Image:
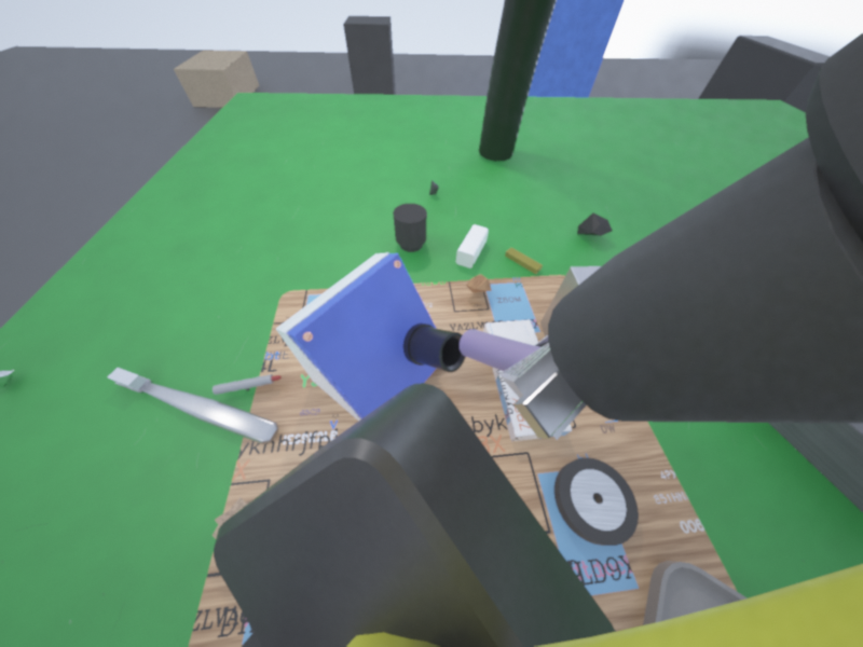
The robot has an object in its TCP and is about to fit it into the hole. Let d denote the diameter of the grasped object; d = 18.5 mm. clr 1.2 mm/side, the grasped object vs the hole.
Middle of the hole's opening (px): (453, 352)
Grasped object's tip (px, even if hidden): (469, 342)
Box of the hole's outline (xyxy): [443, 337, 463, 367]
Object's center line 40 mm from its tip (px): (516, 358)
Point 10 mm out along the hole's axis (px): (464, 355)
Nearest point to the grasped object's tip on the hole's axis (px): (470, 356)
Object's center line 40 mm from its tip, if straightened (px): (525, 354)
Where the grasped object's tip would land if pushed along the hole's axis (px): (452, 339)
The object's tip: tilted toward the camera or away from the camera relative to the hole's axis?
Away
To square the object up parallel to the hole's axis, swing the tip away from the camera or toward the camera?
Toward
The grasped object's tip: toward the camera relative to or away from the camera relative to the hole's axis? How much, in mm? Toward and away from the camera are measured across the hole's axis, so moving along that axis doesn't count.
Toward, 5 mm
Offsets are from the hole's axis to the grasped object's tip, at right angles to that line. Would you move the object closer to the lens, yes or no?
No
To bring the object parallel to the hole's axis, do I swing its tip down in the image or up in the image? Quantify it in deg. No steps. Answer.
Down, 4.6 deg
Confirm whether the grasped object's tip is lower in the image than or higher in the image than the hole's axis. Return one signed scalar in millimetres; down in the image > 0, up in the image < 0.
-9
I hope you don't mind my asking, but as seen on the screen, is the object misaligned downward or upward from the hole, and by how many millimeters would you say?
Upward, 9 mm
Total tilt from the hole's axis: 11.4 deg
